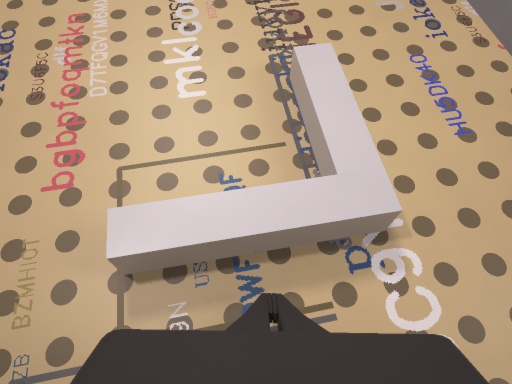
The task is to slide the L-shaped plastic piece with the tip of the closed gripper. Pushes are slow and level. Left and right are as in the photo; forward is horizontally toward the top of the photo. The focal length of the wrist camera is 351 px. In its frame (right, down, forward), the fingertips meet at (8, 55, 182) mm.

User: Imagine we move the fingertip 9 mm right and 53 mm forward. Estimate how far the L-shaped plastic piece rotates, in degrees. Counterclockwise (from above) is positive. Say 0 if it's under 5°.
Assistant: 0

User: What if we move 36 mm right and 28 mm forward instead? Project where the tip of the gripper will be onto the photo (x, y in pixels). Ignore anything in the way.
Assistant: (333, 246)

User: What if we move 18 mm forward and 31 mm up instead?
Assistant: (273, 243)

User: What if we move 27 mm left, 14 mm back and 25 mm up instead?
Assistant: (213, 318)

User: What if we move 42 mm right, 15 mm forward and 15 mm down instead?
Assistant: (342, 277)

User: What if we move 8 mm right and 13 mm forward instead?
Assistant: (284, 272)

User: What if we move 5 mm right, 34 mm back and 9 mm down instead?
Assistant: (281, 372)
